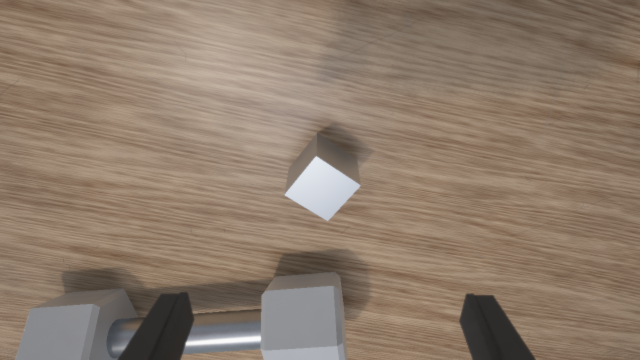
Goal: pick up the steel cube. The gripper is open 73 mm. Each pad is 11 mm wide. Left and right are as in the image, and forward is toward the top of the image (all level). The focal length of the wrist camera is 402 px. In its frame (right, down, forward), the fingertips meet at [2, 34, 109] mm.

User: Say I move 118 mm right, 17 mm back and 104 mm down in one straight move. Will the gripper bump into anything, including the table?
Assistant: No

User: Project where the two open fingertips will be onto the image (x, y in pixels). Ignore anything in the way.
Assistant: [484, 172] and [628, 172]

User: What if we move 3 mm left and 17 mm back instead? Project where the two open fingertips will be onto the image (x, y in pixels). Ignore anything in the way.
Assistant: [192, 345] and [442, 347]

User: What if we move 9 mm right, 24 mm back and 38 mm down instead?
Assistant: [254, 272] and [445, 273]

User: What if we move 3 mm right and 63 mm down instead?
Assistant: [242, 185] and [423, 185]

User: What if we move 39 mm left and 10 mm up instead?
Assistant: [28, 333] and [317, 334]

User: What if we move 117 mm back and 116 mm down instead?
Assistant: [270, 292] and [379, 292]

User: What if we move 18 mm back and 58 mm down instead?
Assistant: [239, 228] and [414, 228]

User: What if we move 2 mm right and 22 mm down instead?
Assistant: [216, 251] and [446, 251]
